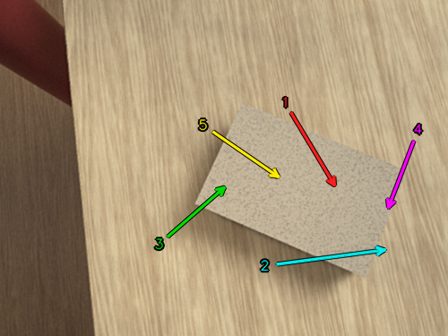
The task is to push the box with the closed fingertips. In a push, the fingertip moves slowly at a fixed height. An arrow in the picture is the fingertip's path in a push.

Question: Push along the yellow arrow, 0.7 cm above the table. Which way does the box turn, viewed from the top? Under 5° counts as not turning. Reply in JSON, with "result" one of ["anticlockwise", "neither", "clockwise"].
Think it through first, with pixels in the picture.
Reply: The push goes from (213, 132) to (278, 176).
In the picture, it goes mostly right.
The center of mass is at (300, 190).
The push's line passes through the center of mass.
Pushing right, through the center of mass, slides it with almost no turn.
Answer: {"result": "neither"}
